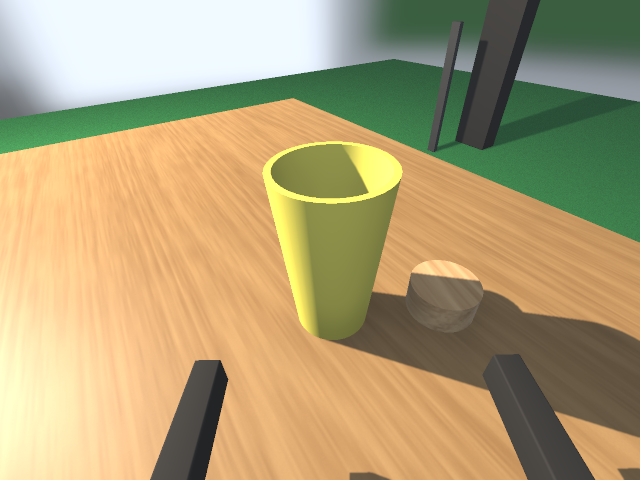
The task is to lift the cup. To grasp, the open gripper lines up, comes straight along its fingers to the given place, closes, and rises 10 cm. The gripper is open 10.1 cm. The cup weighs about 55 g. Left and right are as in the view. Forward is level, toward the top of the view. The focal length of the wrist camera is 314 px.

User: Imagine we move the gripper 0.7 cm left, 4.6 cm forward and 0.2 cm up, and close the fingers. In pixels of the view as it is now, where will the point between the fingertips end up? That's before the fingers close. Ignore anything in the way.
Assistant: (334, 279)

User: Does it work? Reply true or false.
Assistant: false
